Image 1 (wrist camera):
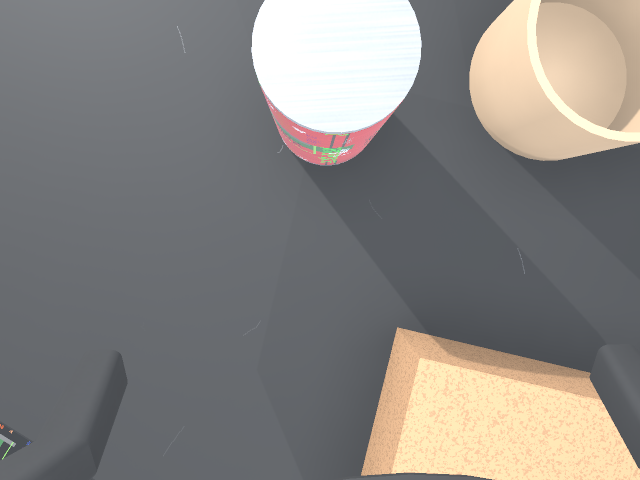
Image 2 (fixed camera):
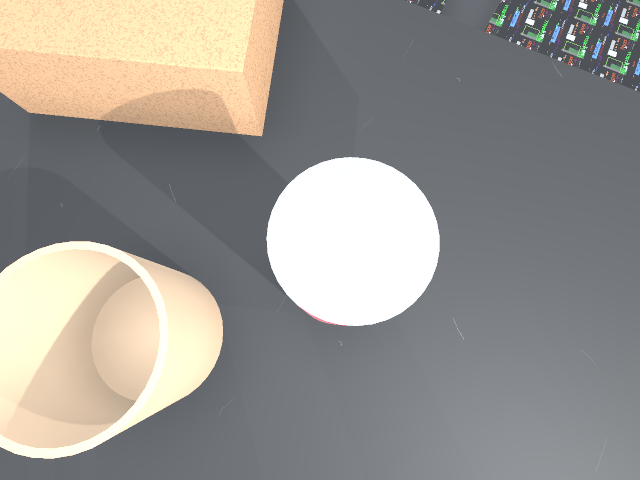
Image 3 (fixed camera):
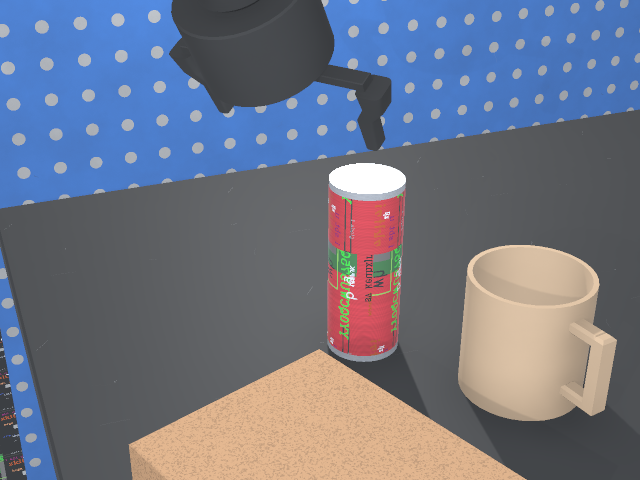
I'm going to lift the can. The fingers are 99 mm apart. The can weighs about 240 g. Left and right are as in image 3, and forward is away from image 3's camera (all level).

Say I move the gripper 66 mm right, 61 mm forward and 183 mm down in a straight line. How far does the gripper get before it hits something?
About 141 mm
